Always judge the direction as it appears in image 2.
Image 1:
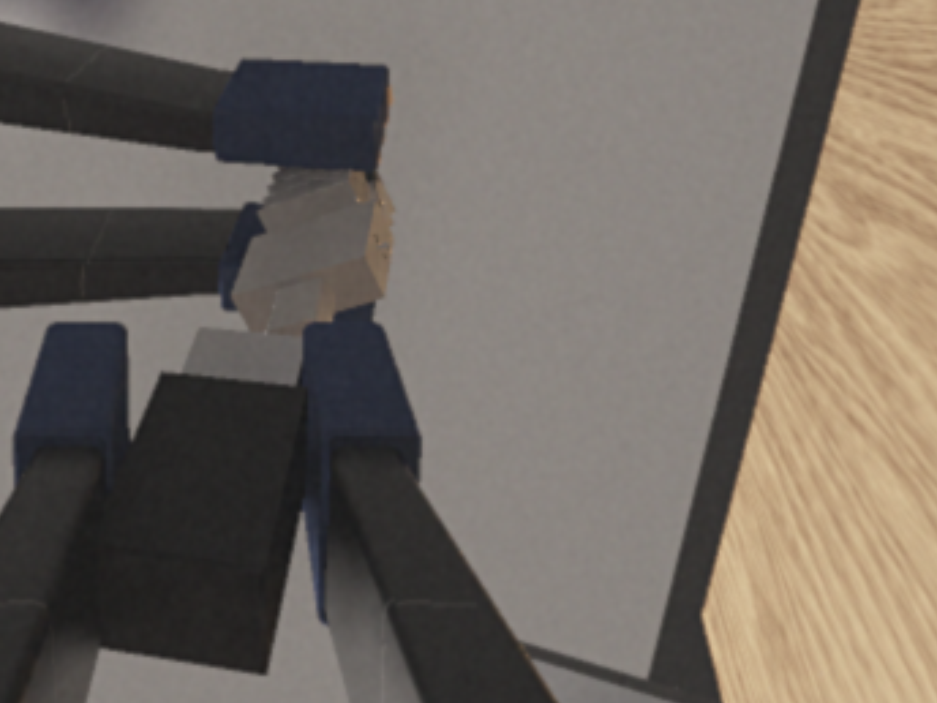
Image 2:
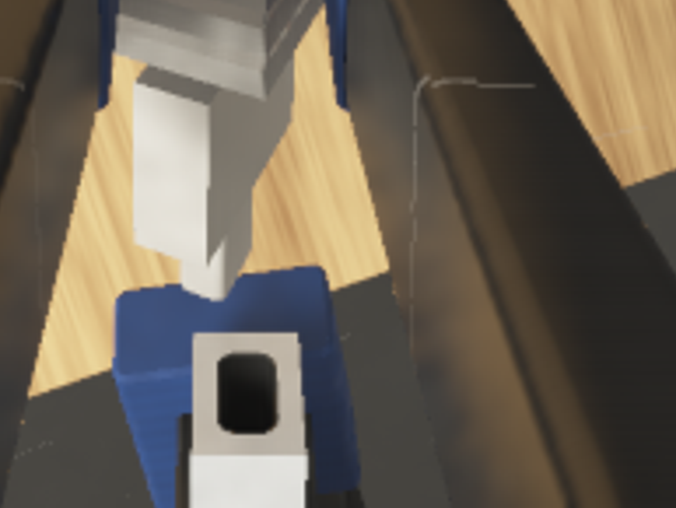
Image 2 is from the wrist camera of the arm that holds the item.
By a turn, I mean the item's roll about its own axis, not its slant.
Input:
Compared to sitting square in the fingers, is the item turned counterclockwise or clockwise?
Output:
clockwise
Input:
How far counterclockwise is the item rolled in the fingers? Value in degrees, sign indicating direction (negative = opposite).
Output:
-24
